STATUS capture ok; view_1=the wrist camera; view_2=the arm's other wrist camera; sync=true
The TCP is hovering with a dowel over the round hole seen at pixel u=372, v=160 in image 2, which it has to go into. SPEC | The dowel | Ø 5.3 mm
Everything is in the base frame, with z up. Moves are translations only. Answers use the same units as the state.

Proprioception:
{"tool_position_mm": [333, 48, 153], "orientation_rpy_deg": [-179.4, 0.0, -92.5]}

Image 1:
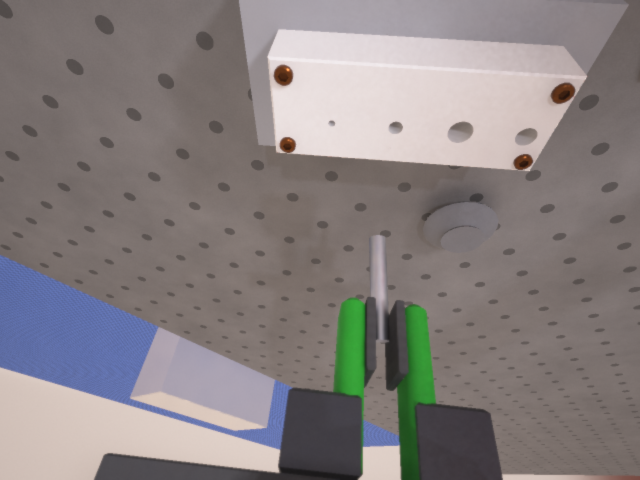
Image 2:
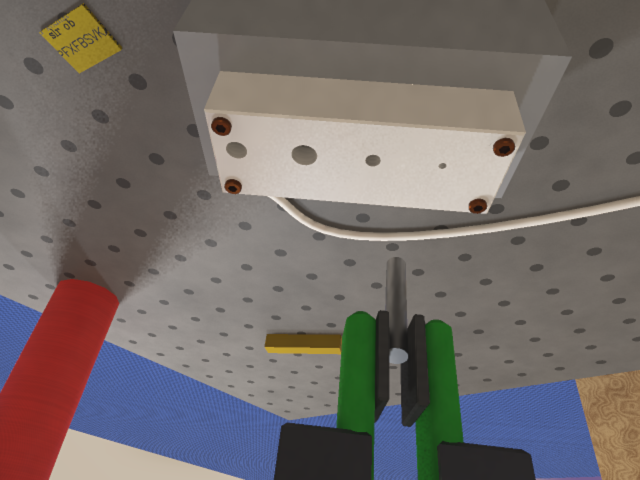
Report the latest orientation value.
[-179.4, 0.0, -92.5]

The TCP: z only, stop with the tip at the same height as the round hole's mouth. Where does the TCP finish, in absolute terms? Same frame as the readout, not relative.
[333, 48, 103]

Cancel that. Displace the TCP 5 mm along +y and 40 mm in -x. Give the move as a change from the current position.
[-40, 5, 0]
